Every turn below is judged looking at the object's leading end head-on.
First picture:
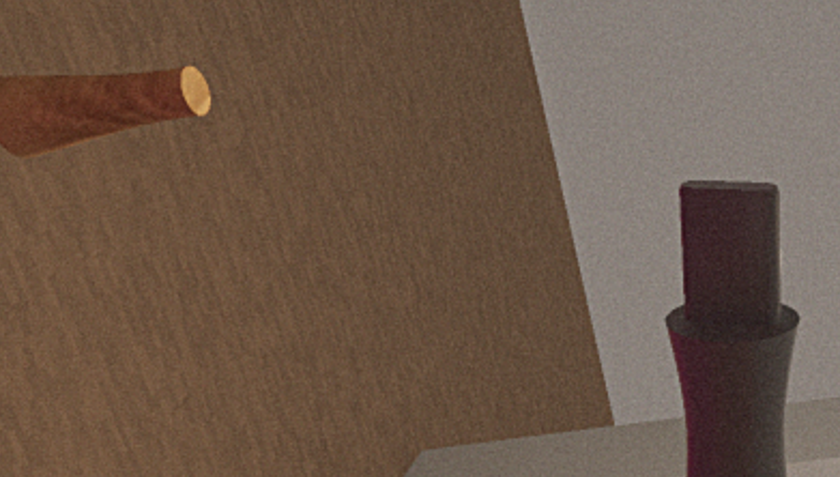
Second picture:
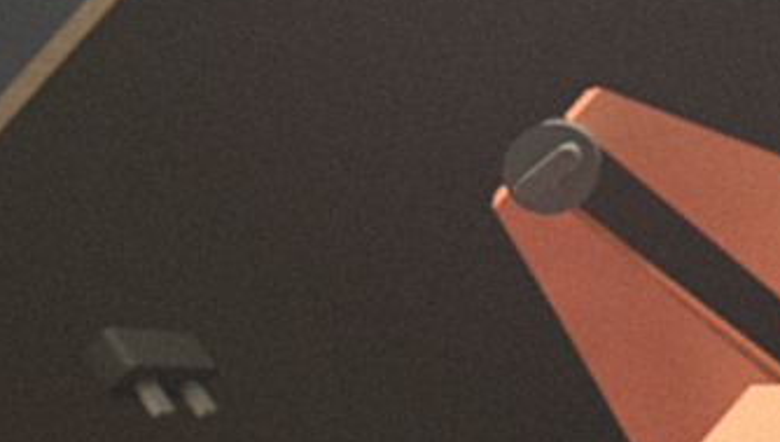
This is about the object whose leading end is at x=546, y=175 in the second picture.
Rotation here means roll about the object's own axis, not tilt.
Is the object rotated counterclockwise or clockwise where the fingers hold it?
Clockwise

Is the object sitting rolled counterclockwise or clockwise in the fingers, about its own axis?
Clockwise
